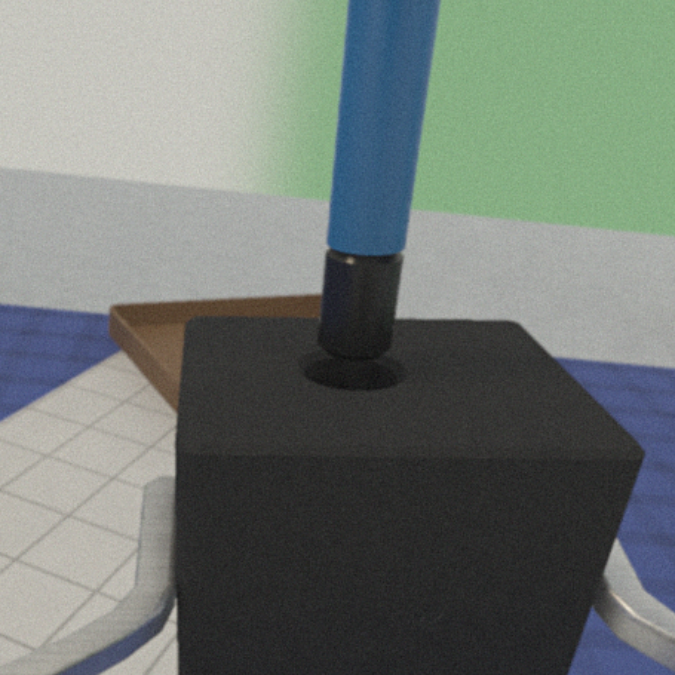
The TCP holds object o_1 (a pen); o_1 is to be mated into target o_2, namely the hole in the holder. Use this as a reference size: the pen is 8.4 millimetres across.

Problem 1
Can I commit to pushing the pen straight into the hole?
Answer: Yes. It's lined up and straight, so guide it straight in.
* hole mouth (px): (351, 368)
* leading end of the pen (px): (353, 350)
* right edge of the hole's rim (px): (398, 372)
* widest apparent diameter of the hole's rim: 95 px
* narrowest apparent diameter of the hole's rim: 36 px
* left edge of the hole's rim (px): (304, 364)
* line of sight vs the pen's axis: 69°
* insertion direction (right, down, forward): [-0.01, 0.85, 0.52]
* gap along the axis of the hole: 2.2 mm
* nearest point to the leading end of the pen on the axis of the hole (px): (353, 350)
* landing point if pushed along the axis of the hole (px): (351, 368)
